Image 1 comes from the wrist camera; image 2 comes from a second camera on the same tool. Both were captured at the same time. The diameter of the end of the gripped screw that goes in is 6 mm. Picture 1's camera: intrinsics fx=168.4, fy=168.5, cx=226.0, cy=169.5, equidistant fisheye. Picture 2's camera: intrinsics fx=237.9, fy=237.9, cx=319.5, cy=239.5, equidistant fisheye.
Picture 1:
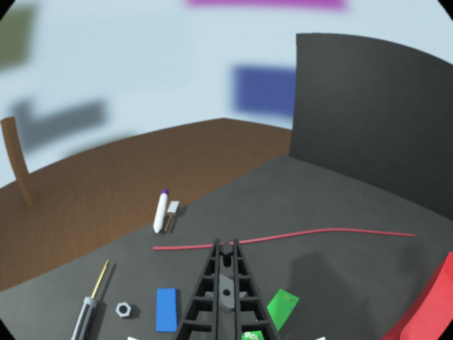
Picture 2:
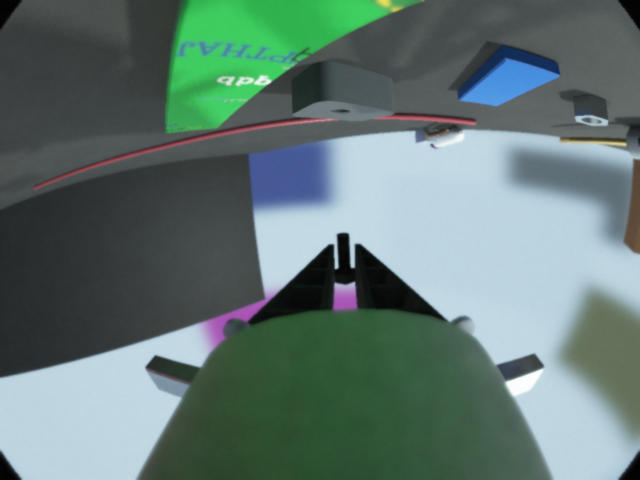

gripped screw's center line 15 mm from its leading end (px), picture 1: (226,253)
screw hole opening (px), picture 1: (227,292)
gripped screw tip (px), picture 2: (342,234)
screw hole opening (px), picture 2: (339,111)
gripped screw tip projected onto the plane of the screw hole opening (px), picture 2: (339,113)
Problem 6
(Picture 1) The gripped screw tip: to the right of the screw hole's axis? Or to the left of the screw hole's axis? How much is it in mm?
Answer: right, 0.1 mm
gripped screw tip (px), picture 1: (227,264)
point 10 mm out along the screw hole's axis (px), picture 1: (227,288)
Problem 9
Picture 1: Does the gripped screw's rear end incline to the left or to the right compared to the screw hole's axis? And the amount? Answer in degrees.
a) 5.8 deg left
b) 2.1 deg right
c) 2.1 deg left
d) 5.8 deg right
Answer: c
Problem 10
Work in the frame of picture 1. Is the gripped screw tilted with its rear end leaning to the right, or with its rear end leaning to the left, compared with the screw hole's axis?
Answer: left
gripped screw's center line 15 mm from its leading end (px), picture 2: (344,266)
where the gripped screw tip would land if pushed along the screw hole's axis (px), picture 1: (227,290)
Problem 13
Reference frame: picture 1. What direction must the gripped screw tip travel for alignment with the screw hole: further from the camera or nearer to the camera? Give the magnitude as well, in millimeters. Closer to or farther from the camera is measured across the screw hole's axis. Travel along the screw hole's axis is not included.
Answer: nearer, 2.7 mm
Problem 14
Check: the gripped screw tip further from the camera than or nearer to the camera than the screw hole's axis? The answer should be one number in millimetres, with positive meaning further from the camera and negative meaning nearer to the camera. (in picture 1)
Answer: 2.7
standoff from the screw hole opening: 51.2 mm
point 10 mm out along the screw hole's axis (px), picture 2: (340,136)
